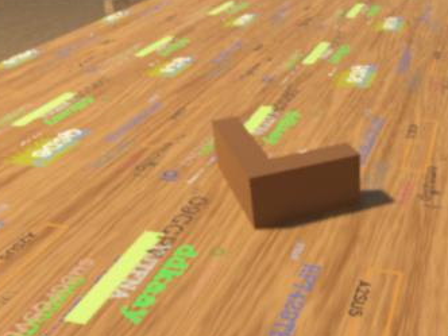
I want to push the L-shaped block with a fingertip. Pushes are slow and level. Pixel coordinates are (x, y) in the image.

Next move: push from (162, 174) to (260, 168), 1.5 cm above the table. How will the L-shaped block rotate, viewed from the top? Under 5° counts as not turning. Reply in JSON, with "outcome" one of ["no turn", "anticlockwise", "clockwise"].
{"outcome": "clockwise"}
